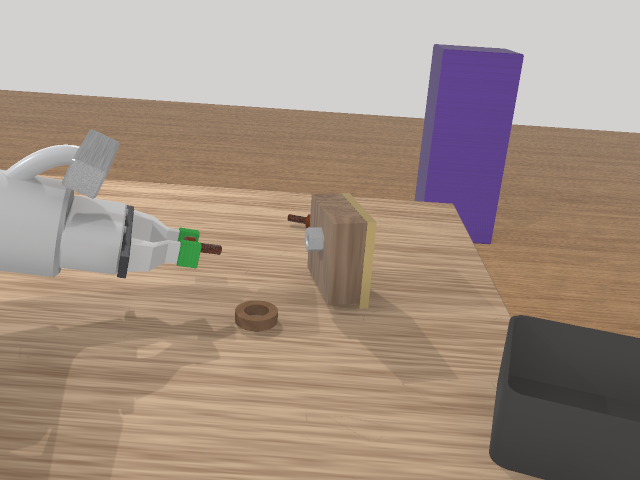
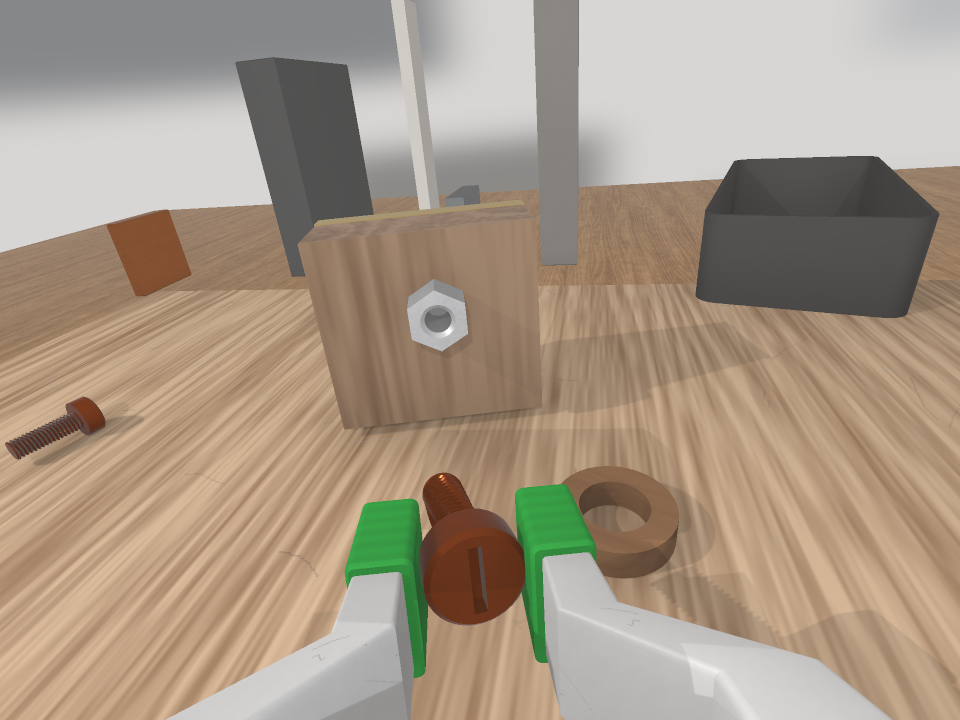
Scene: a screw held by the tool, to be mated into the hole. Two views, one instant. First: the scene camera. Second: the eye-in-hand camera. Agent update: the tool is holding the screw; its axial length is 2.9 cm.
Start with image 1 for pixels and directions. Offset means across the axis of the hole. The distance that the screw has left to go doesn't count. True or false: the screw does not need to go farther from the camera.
True
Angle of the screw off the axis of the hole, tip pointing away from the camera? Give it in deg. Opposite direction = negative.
15.9
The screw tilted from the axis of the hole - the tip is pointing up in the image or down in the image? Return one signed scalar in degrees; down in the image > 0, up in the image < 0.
8.8
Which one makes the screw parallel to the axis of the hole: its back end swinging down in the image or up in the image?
down
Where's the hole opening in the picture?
x=307, y=239
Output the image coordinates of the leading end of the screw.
x=220, y=250
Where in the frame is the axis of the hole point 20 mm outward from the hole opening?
x=282, y=240
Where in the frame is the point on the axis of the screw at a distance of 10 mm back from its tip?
x=208, y=248
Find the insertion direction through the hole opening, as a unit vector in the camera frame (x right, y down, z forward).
[0.97, -0.03, 0.24]
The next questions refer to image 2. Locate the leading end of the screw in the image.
x=442, y=490
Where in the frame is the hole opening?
x=438, y=321
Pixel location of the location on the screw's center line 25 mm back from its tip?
x=471, y=564
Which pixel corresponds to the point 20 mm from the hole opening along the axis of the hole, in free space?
x=438, y=349
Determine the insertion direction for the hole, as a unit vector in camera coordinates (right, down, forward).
[-0.08, -0.45, 0.89]
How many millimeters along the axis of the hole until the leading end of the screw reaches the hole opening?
69.9 mm
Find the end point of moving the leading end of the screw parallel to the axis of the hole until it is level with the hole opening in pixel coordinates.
x=438, y=340
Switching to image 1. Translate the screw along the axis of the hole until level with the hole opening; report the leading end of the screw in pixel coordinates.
x=306, y=246
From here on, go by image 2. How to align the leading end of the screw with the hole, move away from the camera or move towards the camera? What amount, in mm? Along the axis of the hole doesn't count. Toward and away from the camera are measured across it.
towards, 6.5 mm
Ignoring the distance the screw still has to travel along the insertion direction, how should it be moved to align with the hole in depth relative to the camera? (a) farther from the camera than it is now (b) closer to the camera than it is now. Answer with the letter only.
b
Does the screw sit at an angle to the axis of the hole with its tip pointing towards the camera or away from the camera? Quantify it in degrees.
away, 15.5°
